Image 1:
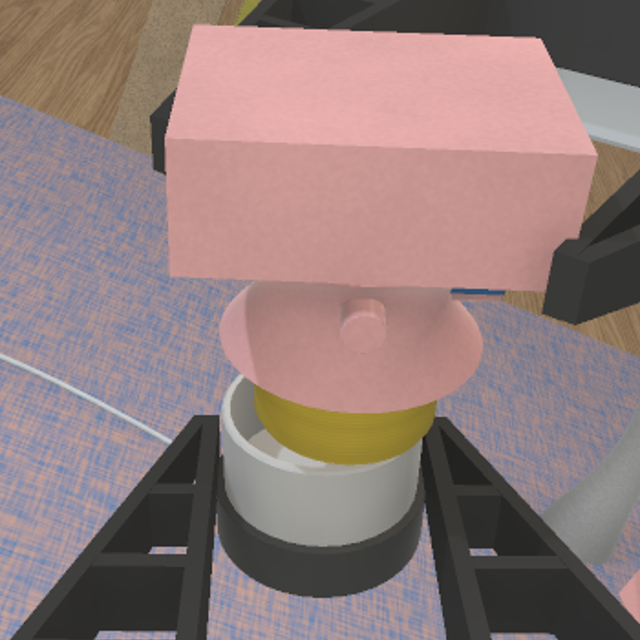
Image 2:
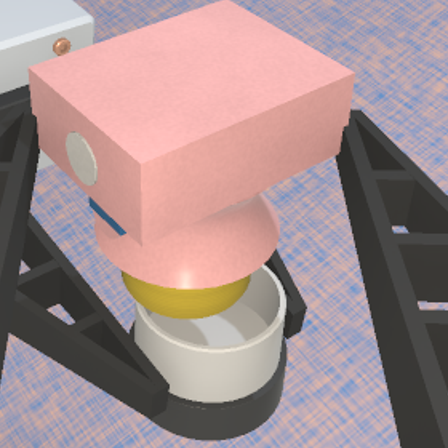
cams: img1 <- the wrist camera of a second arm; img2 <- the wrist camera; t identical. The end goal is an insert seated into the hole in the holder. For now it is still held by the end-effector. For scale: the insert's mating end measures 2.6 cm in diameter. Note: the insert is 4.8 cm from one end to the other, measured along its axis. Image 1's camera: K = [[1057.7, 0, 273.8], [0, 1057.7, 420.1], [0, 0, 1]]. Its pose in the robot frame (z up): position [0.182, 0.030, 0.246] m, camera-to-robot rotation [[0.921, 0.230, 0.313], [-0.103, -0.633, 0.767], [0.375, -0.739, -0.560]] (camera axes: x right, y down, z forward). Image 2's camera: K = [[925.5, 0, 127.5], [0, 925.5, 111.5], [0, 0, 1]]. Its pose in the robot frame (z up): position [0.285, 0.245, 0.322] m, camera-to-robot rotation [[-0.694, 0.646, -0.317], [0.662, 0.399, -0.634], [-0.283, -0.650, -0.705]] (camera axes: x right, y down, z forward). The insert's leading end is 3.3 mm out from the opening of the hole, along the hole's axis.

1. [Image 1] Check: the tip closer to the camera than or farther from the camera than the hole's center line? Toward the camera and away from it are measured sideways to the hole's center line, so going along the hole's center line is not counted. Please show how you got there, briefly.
Image 1: tip at [343, 408], hole at [323, 405]
Image 2: tip at [185, 274], hole at [210, 294]
Let g be the gap along the axis, d the offset away from image 1's camera, and s the offset to the right in image 1
s ≈ 3.0 mm
In image 1 it looks -0.3 mm out along the axis: 0.79 g + 0.62 d - 0.01 s = -0.3
In image 2 it looks 3.5 mm out along the axis: 0.72 g - 0.54 d - 0.43 s = 3.5
Solving: g = 3.2 mm, d = -4.6 mm
Answer: closer

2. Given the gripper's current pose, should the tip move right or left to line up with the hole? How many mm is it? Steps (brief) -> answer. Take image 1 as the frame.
Tip at [343, 408], hole at [323, 405]
Gap along the axis ≈ 3.3 mm
Pushed straight in, it lands at [342, 425]
Its miss has a component of 20.5 px right
Scale that way ≈ 6.78 px/mm
Offset = 20.5 / 6.78 = 3.0 mm
Answer: 3.0 mm left

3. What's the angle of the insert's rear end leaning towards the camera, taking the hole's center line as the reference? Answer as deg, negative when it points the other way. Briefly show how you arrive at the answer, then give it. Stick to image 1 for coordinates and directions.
If it were straight, the insert would be seen about 52° from end-on
It's seen about 52° from end-on
Its rear end leans 52 - 52 = 0°
Answer: 0
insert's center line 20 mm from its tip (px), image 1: [354, 289]
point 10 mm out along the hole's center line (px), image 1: [325, 351]
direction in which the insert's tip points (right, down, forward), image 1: [-0.03, 0.78, 0.63]
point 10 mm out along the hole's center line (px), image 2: [212, 256]
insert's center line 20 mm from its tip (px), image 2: [187, 196]
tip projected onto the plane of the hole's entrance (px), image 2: [185, 286]
